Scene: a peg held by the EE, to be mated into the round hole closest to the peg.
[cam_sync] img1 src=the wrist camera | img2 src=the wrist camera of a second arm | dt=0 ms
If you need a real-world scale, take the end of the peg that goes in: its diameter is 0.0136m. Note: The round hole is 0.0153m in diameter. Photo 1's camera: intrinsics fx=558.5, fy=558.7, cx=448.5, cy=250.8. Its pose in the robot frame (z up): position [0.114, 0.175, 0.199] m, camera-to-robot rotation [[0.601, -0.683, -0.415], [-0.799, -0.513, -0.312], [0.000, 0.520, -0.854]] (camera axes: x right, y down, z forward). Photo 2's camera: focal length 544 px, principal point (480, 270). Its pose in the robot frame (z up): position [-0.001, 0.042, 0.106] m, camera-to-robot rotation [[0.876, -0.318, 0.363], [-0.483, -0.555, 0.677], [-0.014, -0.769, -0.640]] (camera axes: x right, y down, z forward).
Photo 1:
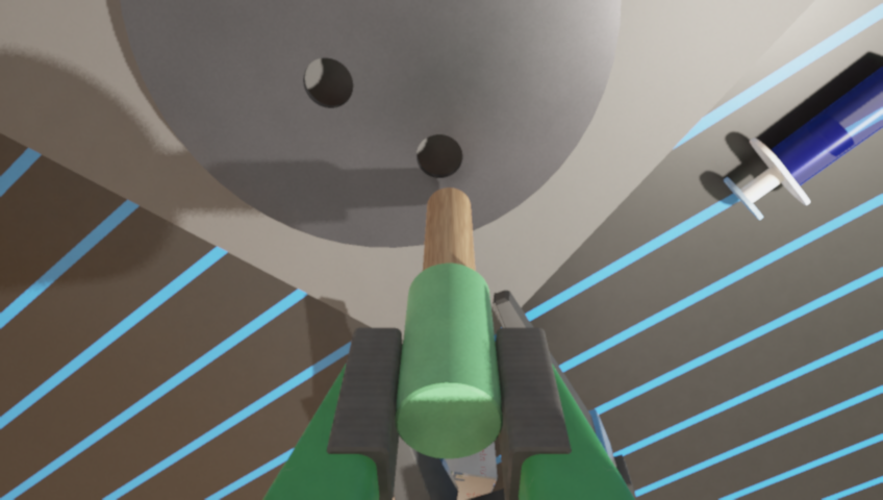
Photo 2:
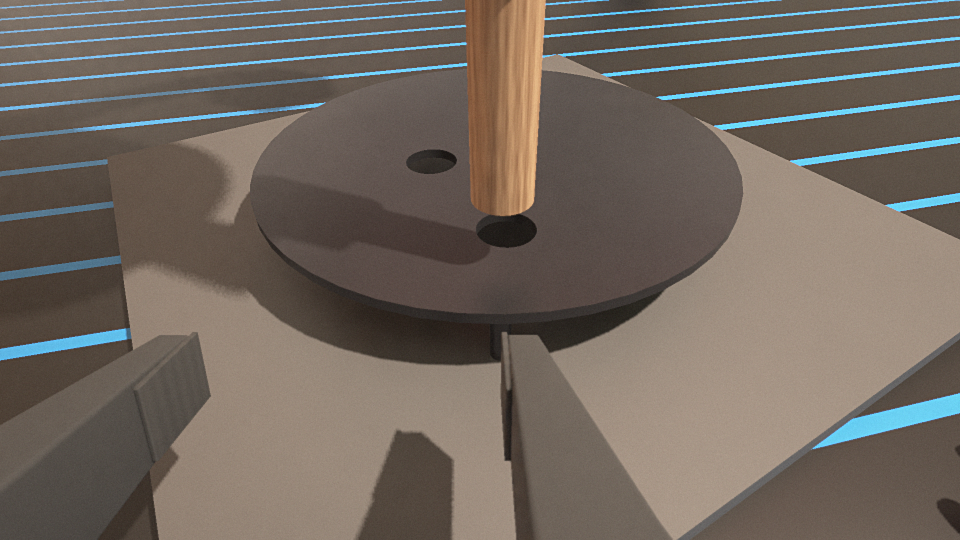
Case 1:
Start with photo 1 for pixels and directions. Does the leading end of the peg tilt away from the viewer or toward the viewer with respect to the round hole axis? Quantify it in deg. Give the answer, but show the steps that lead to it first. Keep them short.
Leading end at (448, 207)
50 mm back along its center line: (448, 303)
If it were straight, that would be at (448, 303)
The difference has a component of 0.1 px away from the viewer
At about 3.41 px/mm, that's 0.1 / 3.41 = 0.0 mm
Its tail end leans asin(0.0 / 50) = 0° that way
=> 0°
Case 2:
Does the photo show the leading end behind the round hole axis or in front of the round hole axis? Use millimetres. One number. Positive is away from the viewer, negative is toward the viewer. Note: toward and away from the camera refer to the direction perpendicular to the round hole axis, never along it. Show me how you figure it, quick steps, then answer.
Photo 1: leading end at (448, 207), round hole at (439, 156)
Photo 2: leading end at (502, 198), round hole at (506, 229)
Let g be the gap along the axis, d the offset away from photo 1's camera, and s the offset to the right in photo 1
s ≈ 3.3 mm
In photo 1 it looks 15.5 mm out along the axis: 0.37 g + 0.93 d - 0.02 s = 15.5
In photo 2 it looks 6.7 mm out along the axis: 0.81 g - 0.54 d - 0.22 s = 6.7
Solving: g = 16.1 mm, d = 10.3 mm
=> 10.3
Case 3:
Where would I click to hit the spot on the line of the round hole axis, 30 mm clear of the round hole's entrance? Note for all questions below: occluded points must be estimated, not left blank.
(438, 196)
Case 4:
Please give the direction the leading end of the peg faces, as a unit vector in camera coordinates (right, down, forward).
[0.00, -0.52, 0.85]
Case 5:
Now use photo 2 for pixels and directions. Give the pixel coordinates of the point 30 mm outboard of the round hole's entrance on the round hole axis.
(508, 114)
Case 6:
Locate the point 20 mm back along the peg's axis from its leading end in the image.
(503, 109)
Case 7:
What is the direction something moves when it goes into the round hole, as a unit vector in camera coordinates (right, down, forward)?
[0.01, 0.77, 0.64]
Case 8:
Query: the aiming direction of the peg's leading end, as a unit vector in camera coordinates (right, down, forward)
[0.01, 0.77, 0.64]
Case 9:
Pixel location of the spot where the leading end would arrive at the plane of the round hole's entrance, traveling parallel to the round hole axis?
(501, 256)
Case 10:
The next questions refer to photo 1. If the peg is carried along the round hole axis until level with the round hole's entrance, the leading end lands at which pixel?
(448, 186)
